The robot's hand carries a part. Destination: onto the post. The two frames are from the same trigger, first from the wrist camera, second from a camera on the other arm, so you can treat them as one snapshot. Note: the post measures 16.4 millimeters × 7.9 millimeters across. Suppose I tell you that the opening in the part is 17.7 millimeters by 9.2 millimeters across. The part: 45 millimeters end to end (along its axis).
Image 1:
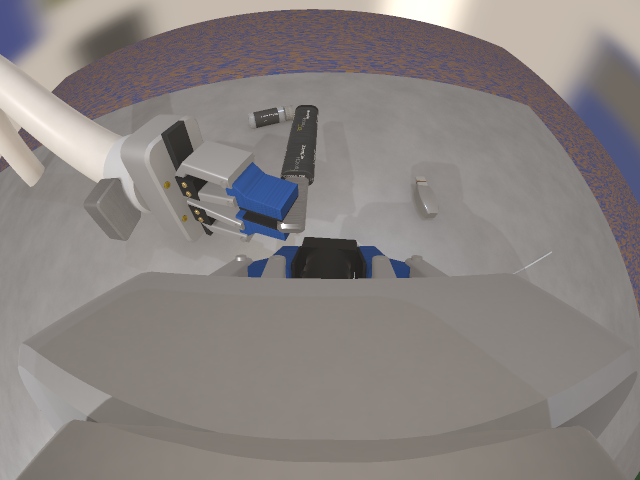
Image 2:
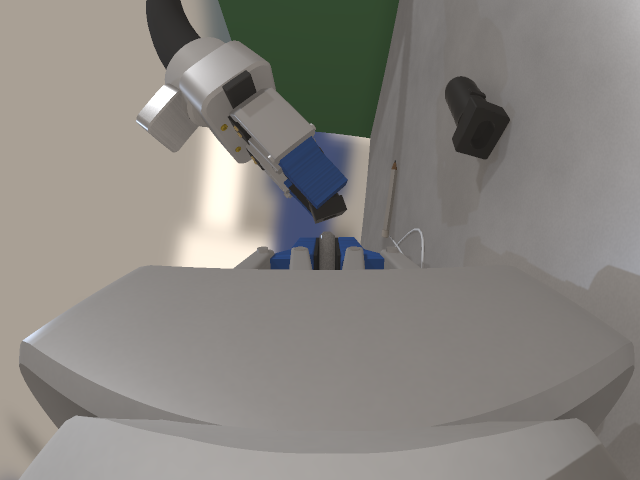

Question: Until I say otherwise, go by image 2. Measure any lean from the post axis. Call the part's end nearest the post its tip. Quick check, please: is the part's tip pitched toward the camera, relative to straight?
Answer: No
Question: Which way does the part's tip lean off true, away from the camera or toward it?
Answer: Away
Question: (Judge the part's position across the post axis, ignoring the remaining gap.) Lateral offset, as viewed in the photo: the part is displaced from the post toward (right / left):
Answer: Right
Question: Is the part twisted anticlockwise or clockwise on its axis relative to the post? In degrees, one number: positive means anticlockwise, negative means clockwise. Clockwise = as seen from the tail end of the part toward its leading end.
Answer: 3
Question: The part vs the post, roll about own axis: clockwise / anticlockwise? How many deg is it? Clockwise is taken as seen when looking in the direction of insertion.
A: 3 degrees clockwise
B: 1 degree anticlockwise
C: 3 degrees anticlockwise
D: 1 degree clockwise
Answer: C
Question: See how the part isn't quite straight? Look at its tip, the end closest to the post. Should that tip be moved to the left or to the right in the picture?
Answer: Left
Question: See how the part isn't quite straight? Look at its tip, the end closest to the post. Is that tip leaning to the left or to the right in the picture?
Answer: Right
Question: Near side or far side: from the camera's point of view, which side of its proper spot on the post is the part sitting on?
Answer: Far side
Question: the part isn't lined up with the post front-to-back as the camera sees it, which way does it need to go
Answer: forward, toward the camera
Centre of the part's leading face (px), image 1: (329, 252)
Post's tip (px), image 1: (290, 230)
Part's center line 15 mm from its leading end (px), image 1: (327, 270)
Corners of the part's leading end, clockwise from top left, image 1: (303, 236), (356, 239), (354, 268), (305, 264)
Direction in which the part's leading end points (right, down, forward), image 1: [0.11, -0.56, 0.82]
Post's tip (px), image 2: (327, 232)
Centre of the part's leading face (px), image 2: (330, 217)
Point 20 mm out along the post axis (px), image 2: (327, 196)
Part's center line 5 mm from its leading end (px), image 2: (327, 209)
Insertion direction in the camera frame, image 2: [0.00, 1.00, -0.10]
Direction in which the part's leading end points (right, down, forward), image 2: [0.33, 0.94, 0.00]
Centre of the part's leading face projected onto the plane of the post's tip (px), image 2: (330, 237)
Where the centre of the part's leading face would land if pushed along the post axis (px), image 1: (329, 234)
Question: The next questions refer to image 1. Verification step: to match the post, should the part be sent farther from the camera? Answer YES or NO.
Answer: NO
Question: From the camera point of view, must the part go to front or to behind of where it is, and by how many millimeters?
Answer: To front, 1 mm
